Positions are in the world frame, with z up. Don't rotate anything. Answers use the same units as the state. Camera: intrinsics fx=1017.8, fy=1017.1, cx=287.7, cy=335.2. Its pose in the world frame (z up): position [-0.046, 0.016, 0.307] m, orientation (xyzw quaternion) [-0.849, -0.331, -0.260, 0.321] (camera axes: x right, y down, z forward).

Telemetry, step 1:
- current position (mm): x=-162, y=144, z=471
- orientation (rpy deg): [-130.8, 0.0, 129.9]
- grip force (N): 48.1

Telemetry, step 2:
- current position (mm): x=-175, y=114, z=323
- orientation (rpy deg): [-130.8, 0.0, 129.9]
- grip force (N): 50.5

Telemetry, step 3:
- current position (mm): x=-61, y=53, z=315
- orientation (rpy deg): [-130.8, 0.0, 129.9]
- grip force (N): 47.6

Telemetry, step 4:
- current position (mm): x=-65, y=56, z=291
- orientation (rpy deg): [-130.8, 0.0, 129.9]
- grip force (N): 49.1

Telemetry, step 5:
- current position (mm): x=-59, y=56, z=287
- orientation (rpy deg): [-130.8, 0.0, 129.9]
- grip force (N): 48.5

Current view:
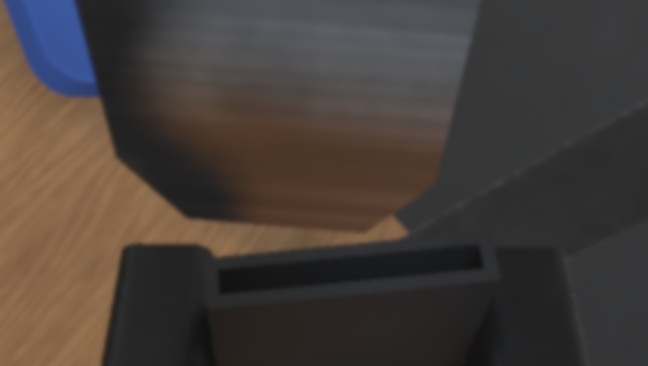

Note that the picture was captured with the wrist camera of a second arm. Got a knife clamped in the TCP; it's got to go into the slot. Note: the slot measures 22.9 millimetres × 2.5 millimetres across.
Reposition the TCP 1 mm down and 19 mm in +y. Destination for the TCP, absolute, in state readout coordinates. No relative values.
x=-59, y=75, z=286
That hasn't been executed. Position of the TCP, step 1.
x=-162, y=144, z=471
